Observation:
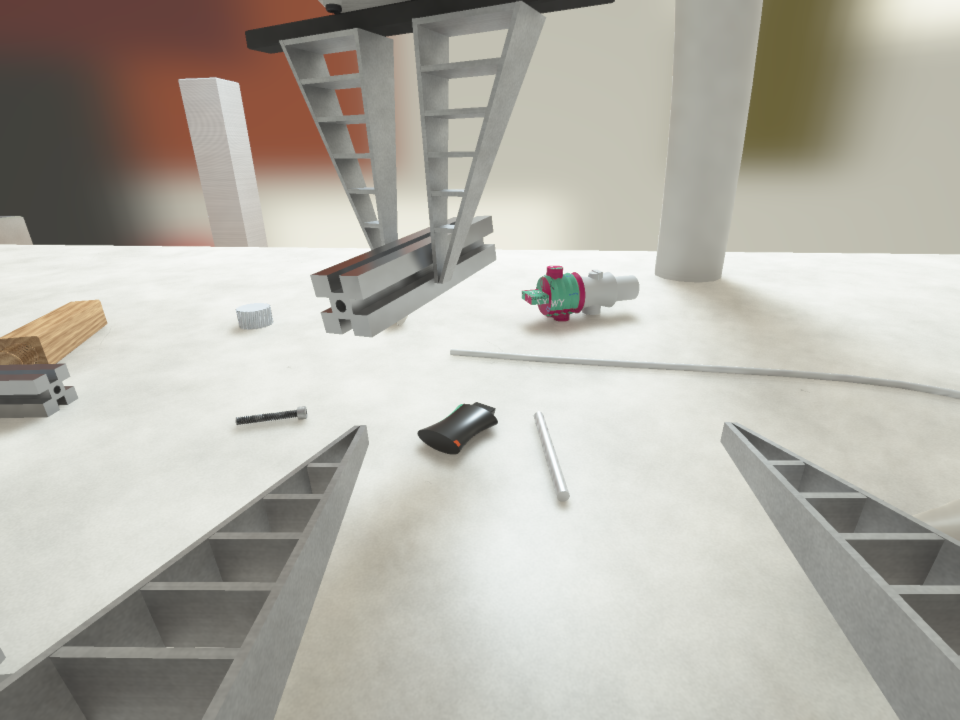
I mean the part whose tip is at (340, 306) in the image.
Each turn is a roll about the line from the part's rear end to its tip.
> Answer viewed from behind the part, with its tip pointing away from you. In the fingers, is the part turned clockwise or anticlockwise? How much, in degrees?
5° clockwise
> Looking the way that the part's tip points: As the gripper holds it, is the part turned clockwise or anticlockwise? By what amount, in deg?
5° clockwise
